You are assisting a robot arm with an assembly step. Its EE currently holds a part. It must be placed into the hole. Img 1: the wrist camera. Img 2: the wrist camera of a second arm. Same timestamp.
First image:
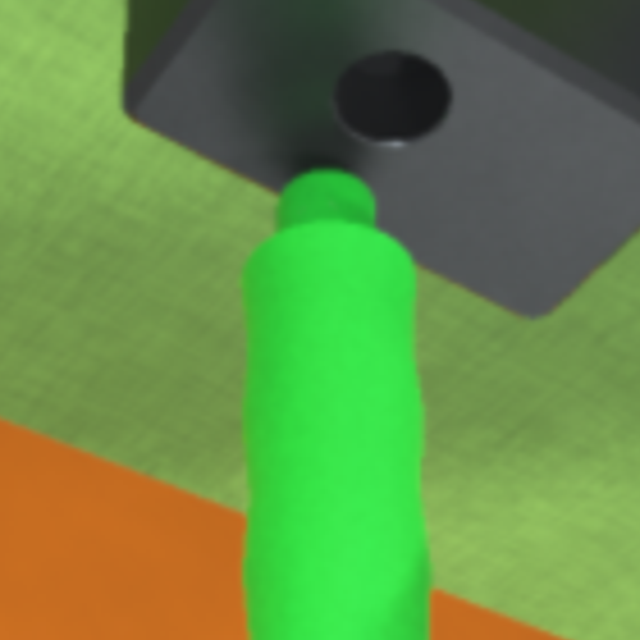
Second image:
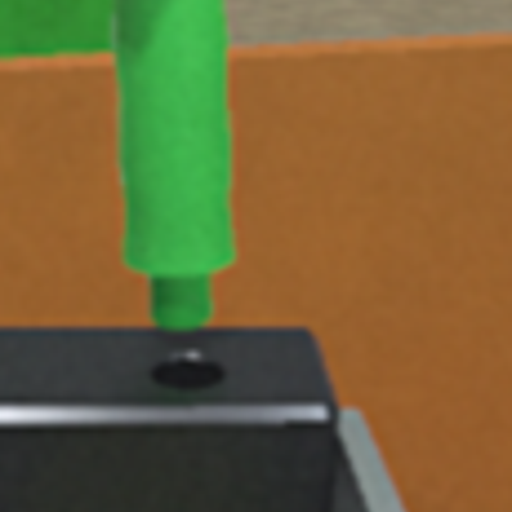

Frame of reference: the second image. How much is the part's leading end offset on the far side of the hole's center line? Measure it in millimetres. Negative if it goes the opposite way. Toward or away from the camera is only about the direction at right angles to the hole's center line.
8

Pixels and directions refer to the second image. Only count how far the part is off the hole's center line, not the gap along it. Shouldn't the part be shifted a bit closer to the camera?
Yes

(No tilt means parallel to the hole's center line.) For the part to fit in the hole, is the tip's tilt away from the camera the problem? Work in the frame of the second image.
No

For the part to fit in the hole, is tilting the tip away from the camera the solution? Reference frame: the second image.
Yes

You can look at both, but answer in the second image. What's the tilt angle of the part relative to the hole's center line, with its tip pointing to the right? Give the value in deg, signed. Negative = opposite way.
3

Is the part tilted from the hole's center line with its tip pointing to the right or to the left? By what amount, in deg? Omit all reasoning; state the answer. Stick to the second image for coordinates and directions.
3° right

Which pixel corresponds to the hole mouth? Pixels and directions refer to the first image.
[392, 100]

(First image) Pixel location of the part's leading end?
[326, 203]

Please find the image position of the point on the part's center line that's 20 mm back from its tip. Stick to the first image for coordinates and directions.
[332, 437]

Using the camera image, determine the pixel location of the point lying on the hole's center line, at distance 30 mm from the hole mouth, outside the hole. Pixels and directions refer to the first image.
[404, 442]

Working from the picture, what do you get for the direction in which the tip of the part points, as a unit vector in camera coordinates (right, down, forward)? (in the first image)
[-0.03, -0.89, 0.46]

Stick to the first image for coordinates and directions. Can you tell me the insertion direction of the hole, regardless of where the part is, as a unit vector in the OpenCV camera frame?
[-0.02, -0.85, 0.52]

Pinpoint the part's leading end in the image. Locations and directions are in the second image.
[181, 318]

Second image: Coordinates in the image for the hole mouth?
[187, 372]

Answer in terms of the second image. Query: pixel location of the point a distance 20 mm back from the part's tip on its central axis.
[174, 139]

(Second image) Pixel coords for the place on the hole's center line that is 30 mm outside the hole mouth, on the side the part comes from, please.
[194, 94]

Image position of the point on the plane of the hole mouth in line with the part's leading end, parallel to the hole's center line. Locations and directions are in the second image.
[180, 338]

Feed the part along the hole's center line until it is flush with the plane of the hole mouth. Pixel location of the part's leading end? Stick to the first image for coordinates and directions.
[325, 180]
